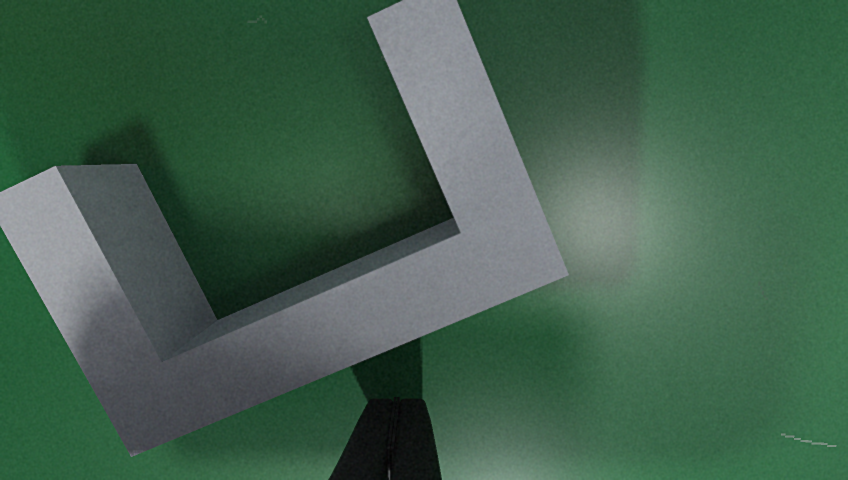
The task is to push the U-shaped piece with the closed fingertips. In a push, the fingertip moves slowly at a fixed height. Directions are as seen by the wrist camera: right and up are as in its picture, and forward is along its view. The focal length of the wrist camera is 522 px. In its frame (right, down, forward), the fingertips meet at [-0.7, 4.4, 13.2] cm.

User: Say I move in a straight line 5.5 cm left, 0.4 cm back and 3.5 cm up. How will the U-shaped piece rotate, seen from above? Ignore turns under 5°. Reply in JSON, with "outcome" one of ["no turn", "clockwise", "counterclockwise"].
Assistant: {"outcome": "clockwise"}

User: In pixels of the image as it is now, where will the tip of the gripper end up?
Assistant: [173, 276]

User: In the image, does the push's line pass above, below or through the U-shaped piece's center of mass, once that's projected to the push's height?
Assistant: Below it
